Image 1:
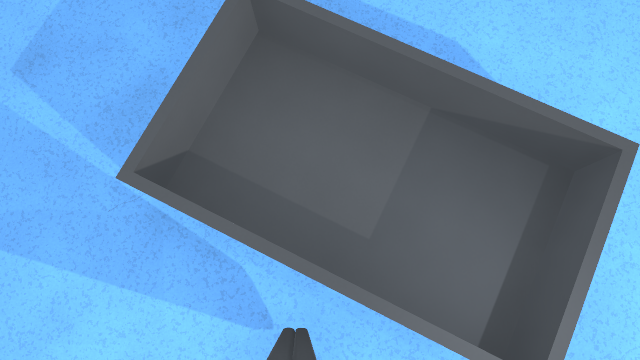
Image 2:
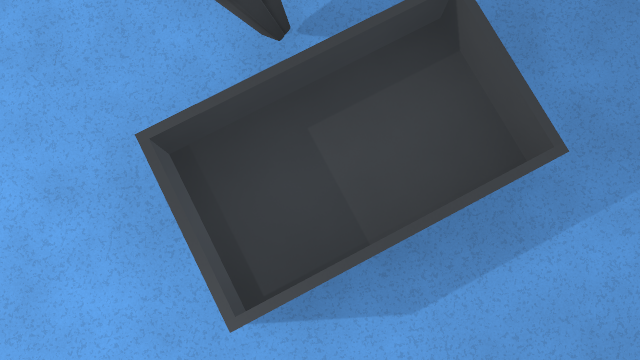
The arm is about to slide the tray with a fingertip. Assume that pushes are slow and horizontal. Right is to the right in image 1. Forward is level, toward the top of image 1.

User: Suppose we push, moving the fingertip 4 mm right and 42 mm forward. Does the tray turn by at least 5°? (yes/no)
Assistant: yes

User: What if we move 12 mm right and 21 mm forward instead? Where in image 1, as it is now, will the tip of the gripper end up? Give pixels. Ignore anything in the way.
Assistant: [332, 276]

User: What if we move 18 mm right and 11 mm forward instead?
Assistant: [350, 305]

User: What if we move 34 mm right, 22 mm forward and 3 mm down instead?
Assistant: [399, 273]

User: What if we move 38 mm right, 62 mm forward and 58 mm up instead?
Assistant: [452, 79]
